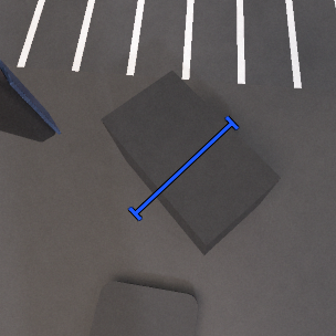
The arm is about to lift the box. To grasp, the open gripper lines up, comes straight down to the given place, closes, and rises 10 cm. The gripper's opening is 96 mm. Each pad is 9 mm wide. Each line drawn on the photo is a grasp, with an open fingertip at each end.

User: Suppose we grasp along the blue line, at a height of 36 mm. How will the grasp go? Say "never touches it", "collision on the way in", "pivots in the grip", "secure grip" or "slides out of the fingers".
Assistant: secure grip
